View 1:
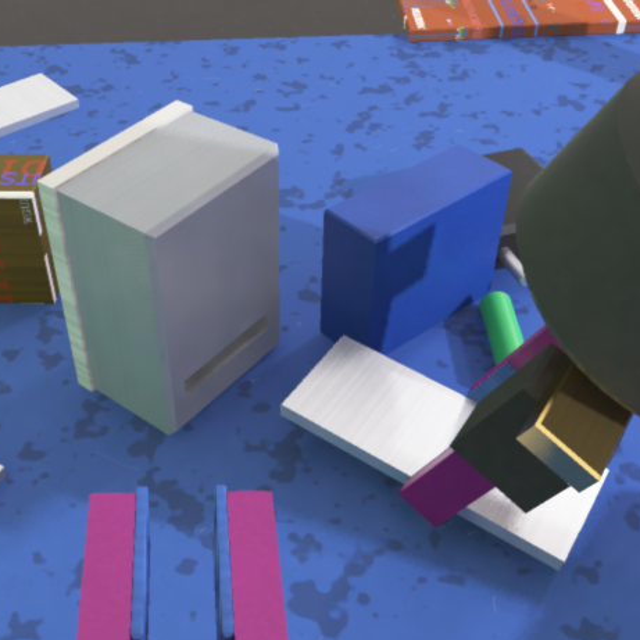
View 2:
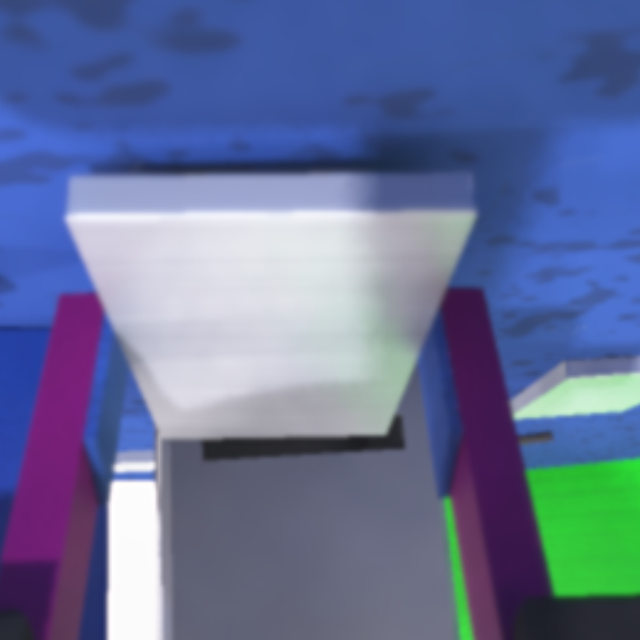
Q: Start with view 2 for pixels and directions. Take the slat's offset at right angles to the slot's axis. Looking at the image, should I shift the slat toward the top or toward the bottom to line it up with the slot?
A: Shift it toward the top of the image.
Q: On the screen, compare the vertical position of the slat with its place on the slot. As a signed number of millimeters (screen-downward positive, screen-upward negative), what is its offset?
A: +0.6 mm
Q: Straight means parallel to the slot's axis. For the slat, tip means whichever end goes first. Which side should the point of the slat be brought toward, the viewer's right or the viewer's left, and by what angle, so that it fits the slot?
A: The viewer's left, 7°
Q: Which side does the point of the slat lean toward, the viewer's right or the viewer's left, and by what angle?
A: The viewer's right, 7°
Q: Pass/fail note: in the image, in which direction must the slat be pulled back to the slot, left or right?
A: Right
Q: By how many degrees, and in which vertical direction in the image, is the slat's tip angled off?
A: 7° down
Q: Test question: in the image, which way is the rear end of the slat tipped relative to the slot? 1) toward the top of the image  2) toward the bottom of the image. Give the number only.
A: 1
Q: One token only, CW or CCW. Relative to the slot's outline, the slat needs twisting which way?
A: CCW
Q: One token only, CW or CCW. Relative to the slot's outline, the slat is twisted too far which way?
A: CW
